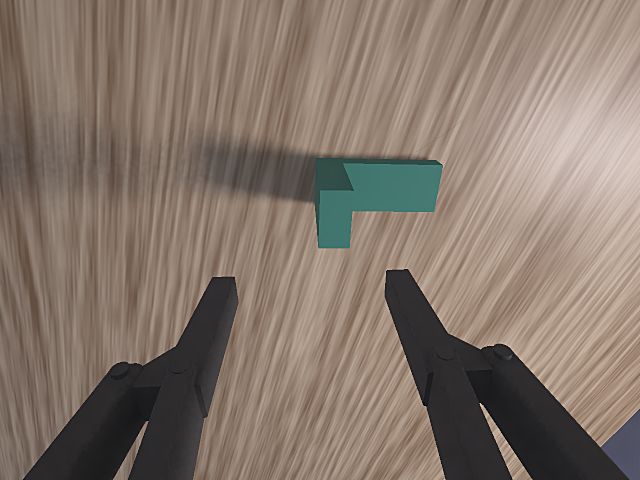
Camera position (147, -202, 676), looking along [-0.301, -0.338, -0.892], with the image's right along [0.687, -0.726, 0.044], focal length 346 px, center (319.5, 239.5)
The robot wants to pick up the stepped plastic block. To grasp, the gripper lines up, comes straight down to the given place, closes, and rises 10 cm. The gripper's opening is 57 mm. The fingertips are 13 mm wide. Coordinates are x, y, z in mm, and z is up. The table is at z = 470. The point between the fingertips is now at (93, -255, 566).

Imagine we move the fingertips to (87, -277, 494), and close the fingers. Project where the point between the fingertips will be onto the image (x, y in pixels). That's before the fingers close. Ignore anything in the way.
(327, 244)

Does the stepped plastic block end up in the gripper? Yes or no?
No
